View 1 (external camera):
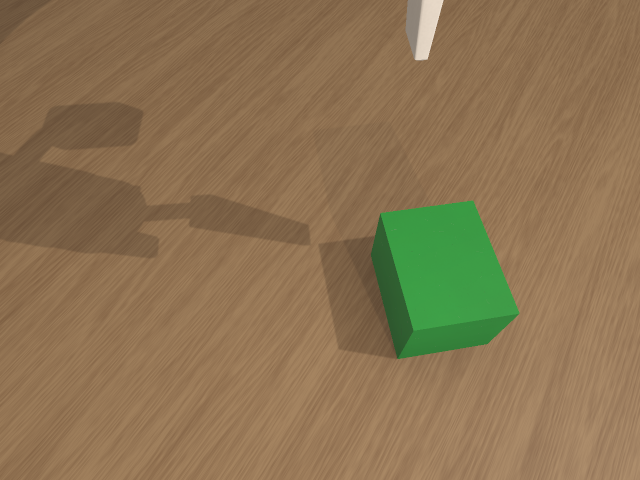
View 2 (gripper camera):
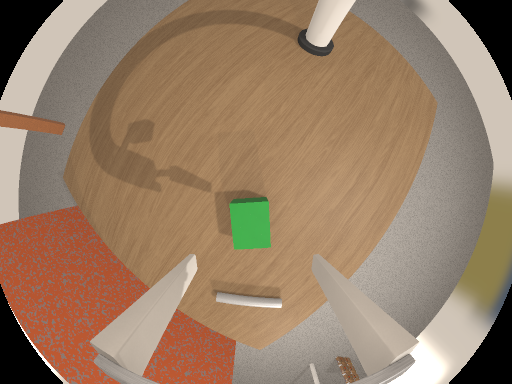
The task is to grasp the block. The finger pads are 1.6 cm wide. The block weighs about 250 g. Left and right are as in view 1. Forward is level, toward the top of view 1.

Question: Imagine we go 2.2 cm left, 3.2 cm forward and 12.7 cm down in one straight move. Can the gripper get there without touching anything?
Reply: Yes.
